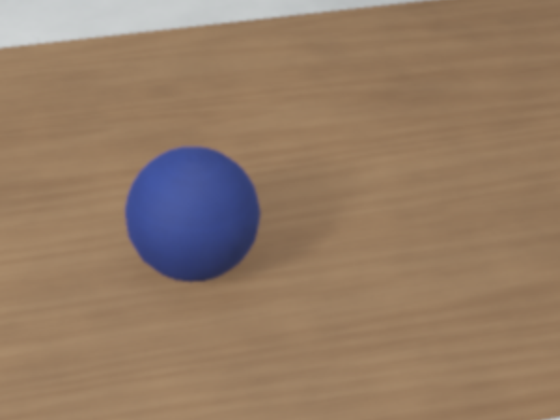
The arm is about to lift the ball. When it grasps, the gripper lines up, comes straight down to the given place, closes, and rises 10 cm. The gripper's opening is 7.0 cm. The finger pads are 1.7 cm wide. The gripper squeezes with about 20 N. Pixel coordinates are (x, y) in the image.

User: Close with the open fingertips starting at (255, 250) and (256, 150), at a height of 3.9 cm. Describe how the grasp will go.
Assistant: It slips out as the fingers close.
